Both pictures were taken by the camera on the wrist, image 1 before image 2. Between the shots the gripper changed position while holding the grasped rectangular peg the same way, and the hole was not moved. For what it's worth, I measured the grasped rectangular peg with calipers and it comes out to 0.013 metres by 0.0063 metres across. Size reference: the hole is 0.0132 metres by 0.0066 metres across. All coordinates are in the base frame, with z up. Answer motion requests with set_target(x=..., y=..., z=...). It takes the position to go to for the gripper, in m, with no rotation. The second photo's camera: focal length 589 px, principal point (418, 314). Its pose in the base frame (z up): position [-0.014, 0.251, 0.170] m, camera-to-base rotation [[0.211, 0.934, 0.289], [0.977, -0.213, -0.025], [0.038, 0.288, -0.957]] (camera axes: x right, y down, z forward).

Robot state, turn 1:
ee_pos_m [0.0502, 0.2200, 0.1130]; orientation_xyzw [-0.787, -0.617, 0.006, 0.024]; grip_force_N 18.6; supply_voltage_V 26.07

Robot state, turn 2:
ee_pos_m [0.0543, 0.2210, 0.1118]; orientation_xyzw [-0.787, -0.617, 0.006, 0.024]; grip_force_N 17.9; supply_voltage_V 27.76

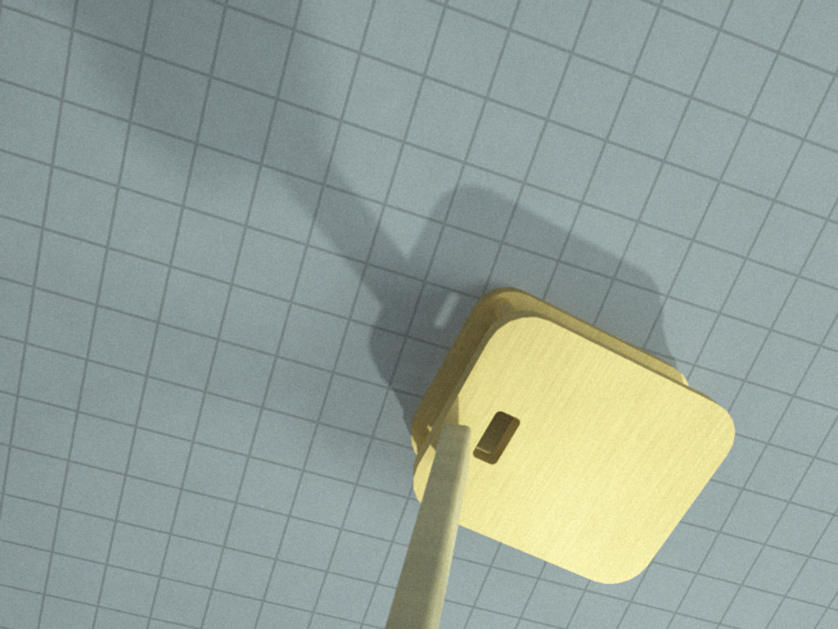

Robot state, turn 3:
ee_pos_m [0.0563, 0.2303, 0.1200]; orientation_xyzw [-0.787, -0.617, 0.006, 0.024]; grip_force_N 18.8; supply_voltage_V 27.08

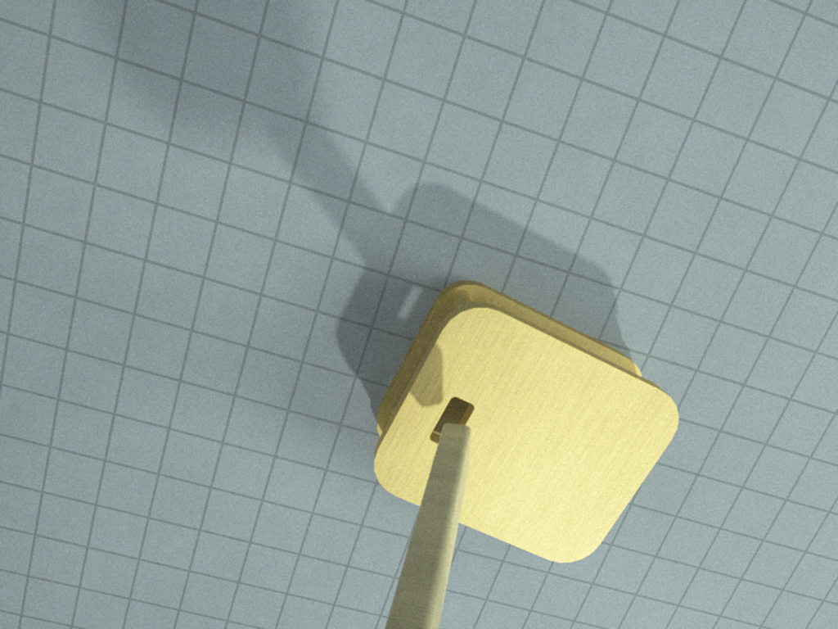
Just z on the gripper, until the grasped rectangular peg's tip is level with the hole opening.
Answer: set_target(x=0.0563, y=0.2303, z=0.1082)
